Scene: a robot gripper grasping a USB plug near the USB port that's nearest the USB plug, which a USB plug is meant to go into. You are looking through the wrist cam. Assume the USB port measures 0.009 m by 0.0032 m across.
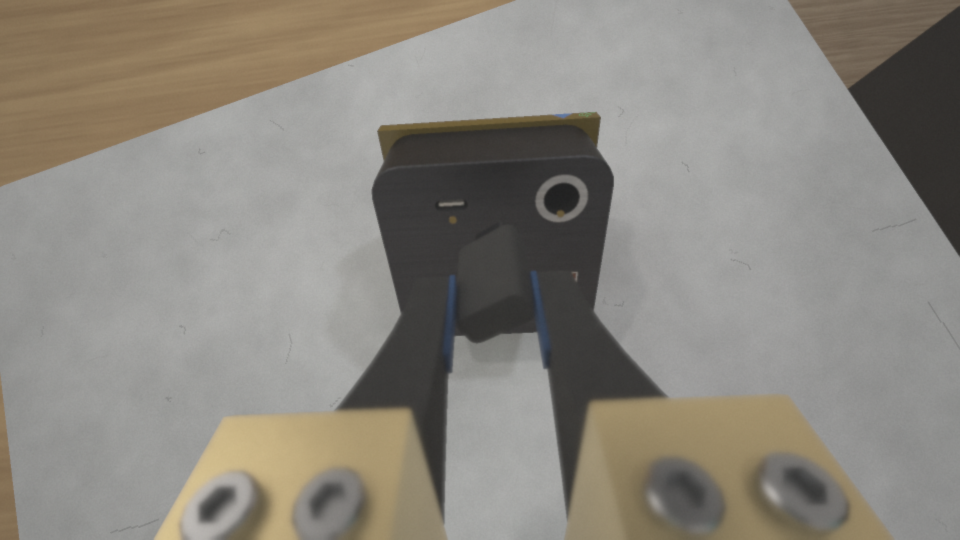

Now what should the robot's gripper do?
Turn the USB plug 30° clockwise, as seen from its back end. Move the USB plug 10.2 mm left and 0.8 mm away from the camera. Then guide it straight in.

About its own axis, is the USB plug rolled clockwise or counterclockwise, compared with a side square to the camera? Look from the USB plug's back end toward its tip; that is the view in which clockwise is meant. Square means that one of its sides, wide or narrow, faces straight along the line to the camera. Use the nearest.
counterclockwise

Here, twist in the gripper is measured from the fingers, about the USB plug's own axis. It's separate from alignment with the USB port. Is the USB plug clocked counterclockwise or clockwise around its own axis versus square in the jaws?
counterclockwise

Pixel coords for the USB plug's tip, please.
[490, 231]

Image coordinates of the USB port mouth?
[451, 205]

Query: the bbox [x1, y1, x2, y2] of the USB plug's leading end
[475, 221, 505, 241]

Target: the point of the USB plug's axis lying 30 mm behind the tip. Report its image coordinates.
[494, 319]

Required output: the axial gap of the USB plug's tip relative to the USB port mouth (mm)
13.9 mm

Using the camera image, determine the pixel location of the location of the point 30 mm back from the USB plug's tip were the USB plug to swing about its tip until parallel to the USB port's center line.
[494, 319]

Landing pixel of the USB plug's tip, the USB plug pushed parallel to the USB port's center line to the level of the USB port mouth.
[489, 204]
